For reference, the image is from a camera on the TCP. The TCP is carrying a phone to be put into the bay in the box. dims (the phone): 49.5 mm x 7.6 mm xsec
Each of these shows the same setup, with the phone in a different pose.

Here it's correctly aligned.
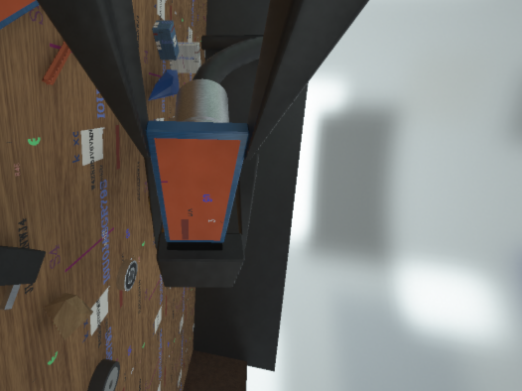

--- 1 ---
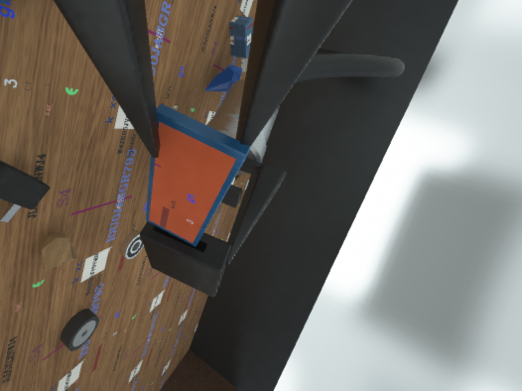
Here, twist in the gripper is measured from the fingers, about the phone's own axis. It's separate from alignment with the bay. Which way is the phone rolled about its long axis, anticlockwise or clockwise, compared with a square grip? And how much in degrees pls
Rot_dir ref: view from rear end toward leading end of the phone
24.2° clockwise
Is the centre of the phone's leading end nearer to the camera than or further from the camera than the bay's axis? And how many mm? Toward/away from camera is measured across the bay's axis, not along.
4.1 mm further

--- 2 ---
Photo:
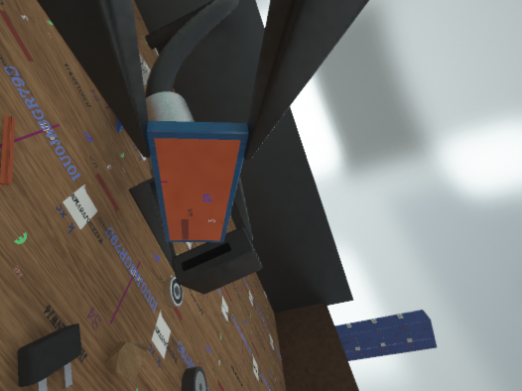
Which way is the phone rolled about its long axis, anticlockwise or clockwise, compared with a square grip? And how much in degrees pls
0.0°
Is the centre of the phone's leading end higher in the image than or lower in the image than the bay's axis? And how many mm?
7.6 mm higher

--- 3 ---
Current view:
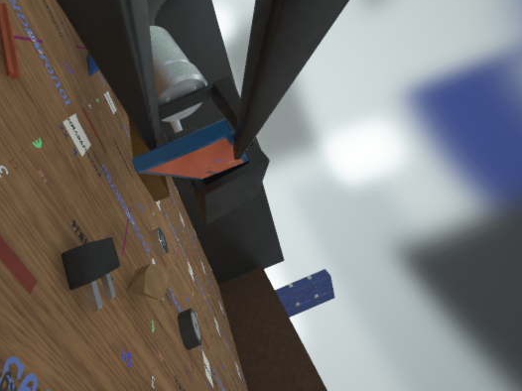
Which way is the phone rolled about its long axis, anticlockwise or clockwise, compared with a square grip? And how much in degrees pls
21.8° anticlockwise
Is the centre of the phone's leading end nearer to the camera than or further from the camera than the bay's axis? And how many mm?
2.2 mm nearer

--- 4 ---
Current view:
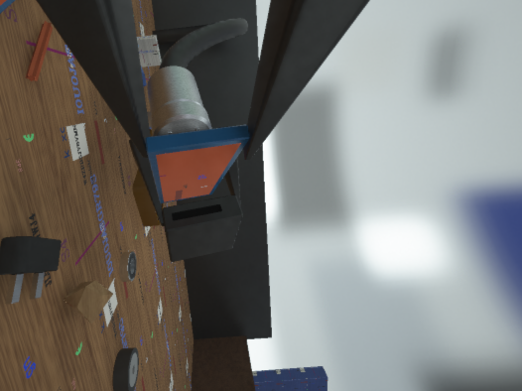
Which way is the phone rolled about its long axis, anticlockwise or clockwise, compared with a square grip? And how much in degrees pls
11.7° anticlockwise
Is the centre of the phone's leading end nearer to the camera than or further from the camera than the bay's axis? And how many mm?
4.6 mm further

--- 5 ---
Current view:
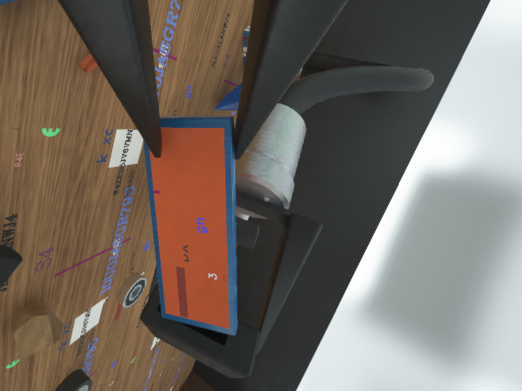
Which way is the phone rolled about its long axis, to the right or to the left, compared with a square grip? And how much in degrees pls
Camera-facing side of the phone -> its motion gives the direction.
19.2° left
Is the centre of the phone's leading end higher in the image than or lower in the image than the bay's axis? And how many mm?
2.0 mm lower

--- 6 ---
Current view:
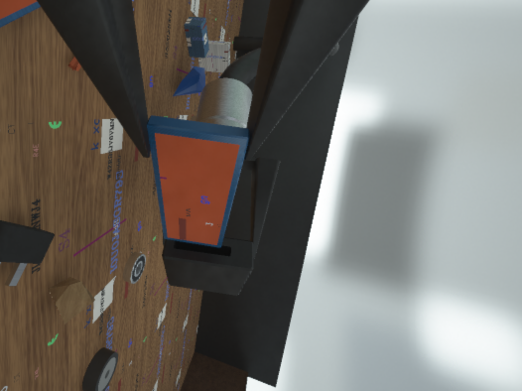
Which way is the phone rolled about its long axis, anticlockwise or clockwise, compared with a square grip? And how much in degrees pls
8.3° clockwise
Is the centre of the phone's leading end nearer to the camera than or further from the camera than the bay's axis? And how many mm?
2.9 mm further

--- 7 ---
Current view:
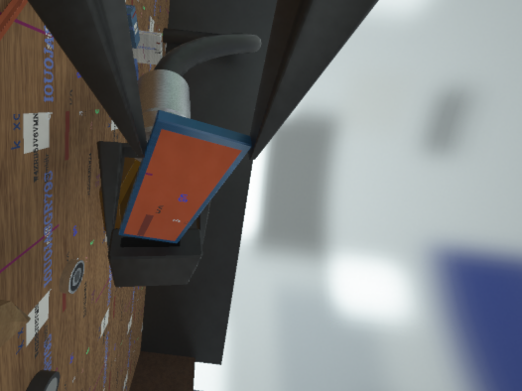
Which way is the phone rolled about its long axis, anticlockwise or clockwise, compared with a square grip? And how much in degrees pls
0.1° anticlockwise
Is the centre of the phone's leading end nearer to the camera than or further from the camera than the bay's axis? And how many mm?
1.6 mm further
